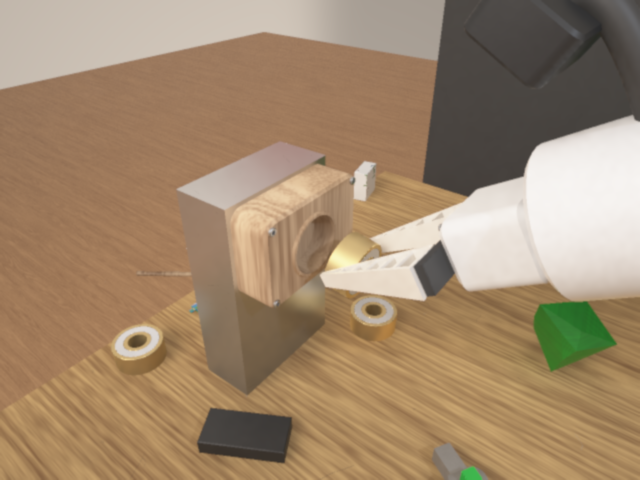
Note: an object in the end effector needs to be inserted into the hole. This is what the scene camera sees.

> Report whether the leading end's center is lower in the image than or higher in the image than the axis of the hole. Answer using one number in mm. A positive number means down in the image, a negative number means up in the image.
1.8

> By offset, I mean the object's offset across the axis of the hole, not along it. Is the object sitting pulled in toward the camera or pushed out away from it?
Pushed out away from the camera, 13.5 mm.

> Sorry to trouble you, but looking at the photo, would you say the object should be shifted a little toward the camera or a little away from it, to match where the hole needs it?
toward

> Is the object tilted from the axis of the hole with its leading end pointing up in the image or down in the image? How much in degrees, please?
up, 8°

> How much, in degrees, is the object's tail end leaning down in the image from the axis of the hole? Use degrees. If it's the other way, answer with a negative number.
8

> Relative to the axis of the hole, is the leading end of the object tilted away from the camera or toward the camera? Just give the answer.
toward
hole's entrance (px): (316, 244)
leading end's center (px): (342, 258)
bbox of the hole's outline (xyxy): [296, 214, 334, 273]
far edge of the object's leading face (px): (352, 262)
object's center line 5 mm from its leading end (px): (348, 262)
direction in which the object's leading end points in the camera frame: [-0.79, -0.47, 0.41]
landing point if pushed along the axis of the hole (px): (324, 251)
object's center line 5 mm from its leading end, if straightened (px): (348, 261)
